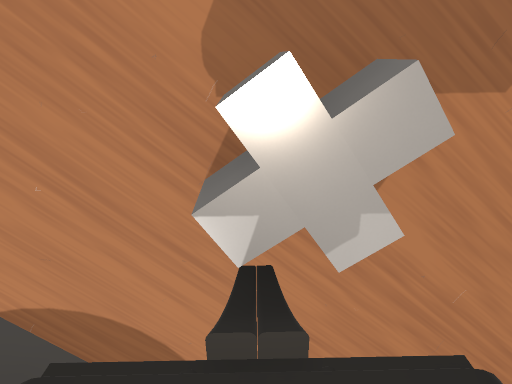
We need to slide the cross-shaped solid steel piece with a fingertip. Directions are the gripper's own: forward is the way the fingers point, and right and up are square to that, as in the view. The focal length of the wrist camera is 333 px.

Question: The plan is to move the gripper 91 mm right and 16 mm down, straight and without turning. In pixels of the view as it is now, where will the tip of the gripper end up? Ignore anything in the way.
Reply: [466, 298]

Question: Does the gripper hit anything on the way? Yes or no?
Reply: No

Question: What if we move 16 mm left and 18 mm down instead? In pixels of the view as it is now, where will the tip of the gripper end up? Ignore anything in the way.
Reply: [220, 305]

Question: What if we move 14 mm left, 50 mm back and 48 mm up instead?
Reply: [191, 223]
